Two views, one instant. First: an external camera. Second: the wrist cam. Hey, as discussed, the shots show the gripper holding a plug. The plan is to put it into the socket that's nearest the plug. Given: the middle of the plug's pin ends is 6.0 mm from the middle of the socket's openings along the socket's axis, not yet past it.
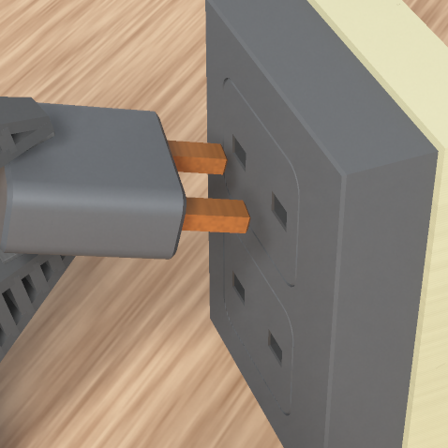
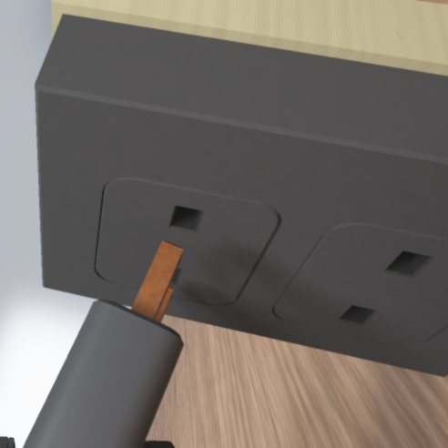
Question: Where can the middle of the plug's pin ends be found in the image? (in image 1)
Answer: (234, 187)
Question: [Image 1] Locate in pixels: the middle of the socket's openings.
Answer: (258, 181)
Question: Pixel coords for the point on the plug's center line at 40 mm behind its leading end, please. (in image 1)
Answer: (48, 176)
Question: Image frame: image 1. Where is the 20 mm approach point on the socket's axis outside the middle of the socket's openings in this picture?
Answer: (171, 203)
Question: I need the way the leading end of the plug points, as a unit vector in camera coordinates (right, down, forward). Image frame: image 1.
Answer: [0.95, 0.05, 0.31]
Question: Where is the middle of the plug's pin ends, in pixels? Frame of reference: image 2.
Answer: (168, 270)
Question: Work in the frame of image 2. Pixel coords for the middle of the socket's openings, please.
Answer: (176, 249)
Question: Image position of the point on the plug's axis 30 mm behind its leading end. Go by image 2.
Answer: (104, 413)
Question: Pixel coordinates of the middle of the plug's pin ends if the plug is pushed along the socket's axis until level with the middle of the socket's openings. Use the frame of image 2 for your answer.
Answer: (172, 245)
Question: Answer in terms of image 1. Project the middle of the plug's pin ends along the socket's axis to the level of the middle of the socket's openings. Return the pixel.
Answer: (260, 180)
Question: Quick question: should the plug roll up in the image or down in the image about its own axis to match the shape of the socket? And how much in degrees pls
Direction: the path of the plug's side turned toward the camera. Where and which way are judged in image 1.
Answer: down, 2°
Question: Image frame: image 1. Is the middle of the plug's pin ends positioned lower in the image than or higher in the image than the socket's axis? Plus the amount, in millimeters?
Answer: higher, 0.1 mm
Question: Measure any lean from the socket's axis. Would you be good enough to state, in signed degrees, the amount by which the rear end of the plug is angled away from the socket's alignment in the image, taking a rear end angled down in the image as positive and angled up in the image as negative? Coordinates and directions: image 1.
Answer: -17°
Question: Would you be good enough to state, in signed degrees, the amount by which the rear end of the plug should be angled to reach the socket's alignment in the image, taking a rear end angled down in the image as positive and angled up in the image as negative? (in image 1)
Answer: +17°
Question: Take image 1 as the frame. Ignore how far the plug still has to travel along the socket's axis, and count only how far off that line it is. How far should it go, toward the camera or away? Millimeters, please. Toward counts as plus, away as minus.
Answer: -1.6 mm
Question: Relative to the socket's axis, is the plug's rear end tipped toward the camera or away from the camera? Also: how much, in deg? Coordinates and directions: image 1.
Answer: toward, 1°
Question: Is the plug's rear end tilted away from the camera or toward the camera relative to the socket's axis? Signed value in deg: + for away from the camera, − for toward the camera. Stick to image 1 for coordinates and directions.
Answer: -1
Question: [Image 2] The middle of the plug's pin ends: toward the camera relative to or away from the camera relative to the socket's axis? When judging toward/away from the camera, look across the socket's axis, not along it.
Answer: toward
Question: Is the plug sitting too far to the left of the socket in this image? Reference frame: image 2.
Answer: Yes
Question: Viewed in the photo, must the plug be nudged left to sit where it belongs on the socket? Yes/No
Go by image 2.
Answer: No
